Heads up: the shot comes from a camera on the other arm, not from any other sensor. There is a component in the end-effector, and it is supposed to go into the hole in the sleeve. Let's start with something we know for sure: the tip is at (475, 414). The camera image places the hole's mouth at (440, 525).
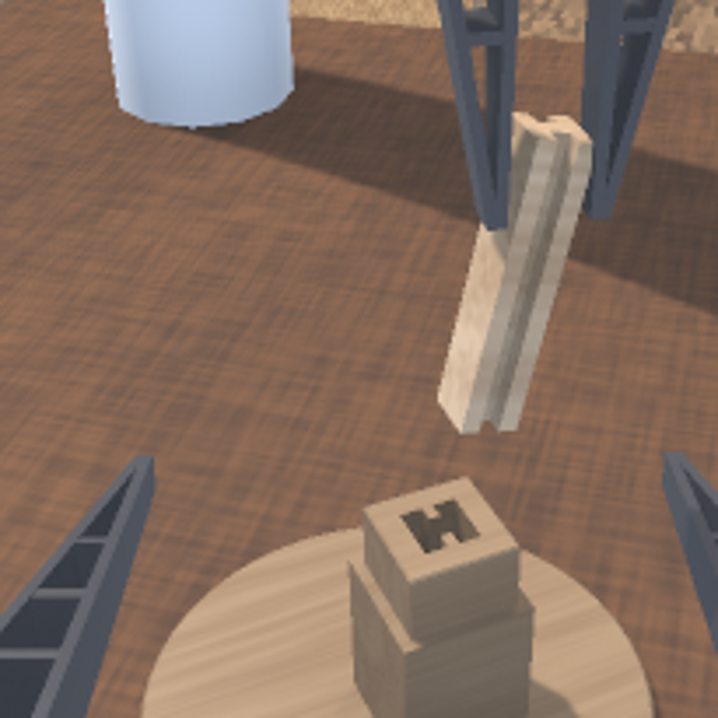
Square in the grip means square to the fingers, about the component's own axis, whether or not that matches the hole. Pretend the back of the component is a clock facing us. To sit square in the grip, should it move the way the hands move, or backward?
It should move the way the hands move, 10°.
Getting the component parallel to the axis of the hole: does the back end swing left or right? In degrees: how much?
Left, 12°
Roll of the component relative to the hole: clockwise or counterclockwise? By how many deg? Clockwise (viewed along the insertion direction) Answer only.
Clockwise, 3°
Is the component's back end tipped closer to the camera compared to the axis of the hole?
No
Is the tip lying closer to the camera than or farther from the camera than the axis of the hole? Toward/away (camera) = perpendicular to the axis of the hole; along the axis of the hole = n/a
Closer
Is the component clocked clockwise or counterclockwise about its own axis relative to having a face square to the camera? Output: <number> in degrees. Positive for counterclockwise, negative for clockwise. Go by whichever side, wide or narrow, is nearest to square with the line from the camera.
32
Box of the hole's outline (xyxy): [402, 499, 478, 552]
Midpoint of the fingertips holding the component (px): (542, 213)
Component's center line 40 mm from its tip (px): (549, 141)
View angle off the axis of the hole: 47°
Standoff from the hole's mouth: 28.8 mm
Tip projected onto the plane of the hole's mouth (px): (471, 567)
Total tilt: 13°
